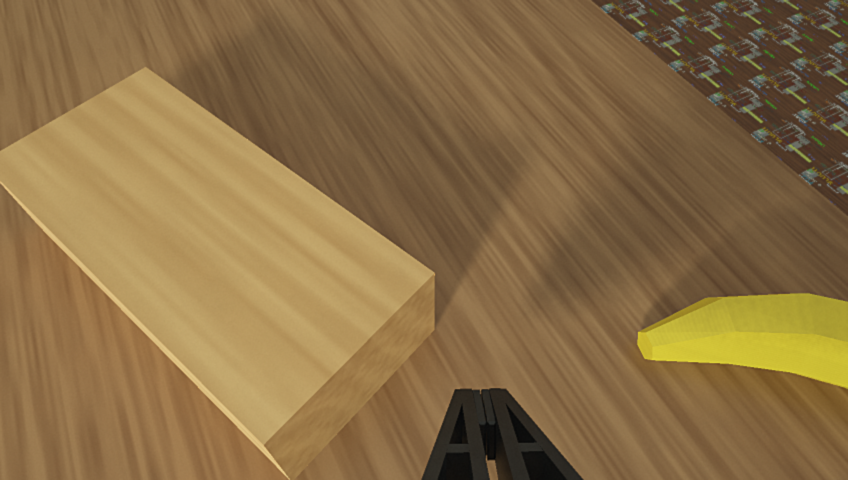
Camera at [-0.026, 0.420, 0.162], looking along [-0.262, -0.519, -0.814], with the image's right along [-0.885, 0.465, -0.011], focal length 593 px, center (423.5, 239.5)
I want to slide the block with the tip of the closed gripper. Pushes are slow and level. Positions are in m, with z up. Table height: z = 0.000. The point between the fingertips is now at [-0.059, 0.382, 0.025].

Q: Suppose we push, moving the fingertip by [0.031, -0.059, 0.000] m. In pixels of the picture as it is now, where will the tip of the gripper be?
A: [271, 271]

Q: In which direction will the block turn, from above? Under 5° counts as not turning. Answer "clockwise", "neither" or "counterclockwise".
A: neither
